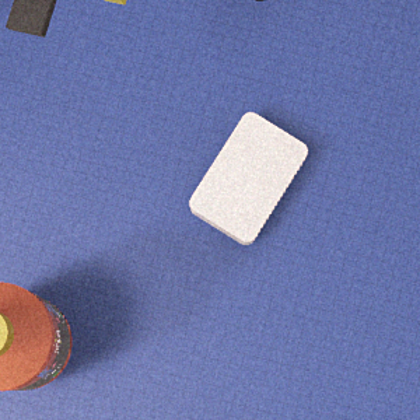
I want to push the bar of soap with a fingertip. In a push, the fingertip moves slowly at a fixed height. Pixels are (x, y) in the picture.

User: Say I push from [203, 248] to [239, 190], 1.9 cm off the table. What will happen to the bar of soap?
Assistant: It slides along with almost no turn.
